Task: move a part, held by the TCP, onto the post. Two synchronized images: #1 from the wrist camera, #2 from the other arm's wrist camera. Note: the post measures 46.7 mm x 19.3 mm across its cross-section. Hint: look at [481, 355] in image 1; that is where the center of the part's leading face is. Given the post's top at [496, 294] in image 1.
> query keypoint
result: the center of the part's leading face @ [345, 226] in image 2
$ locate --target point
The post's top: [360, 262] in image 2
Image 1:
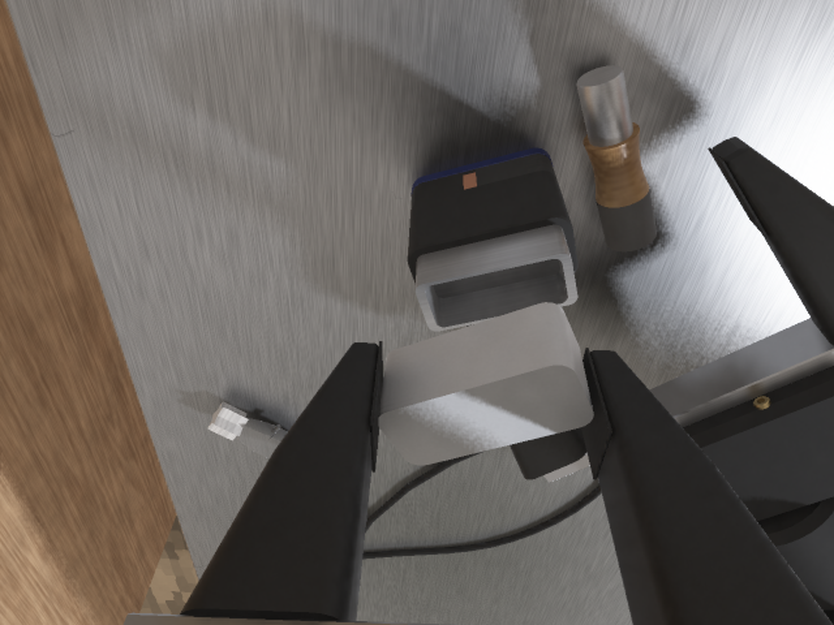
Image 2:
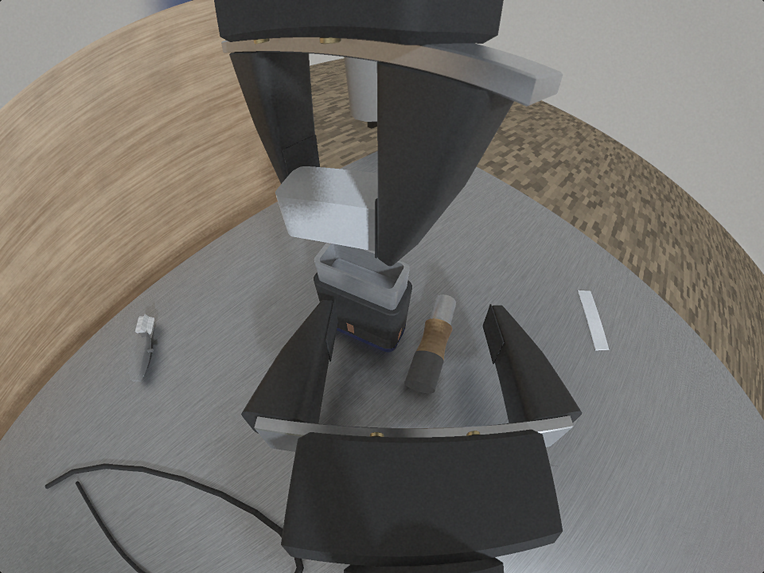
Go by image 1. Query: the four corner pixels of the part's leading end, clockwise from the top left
[379, 353], [557, 296], [584, 358], [416, 405]
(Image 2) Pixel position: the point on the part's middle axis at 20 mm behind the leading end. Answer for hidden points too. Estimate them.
[340, 190]
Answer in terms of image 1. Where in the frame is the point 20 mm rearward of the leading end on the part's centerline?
[482, 412]
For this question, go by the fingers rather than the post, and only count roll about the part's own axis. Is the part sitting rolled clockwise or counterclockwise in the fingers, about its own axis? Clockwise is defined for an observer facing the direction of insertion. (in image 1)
counterclockwise
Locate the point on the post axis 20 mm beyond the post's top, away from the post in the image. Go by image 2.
[359, 234]
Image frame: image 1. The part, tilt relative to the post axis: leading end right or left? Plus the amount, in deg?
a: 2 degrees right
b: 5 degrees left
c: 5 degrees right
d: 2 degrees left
a
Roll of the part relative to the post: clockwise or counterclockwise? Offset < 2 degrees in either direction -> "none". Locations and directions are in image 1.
counterclockwise
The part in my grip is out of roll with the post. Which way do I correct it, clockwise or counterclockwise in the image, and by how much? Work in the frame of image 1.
Clockwise, by 10°.
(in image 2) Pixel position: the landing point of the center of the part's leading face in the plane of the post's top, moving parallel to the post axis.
[348, 260]
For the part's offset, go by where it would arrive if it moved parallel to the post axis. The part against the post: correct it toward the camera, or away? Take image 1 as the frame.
toward the camera
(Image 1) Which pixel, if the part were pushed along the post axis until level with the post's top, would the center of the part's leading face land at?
[476, 302]
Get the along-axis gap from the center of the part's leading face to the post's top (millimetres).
24 mm
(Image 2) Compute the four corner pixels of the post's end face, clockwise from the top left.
[331, 236], [411, 265], [396, 294], [311, 261]
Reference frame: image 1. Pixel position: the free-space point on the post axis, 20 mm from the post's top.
[501, 339]
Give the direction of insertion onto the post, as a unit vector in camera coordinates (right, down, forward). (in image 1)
[0.03, -0.63, 0.77]
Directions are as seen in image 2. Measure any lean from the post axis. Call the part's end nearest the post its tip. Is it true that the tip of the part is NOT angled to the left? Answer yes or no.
yes
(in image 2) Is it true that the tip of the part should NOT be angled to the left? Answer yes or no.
no
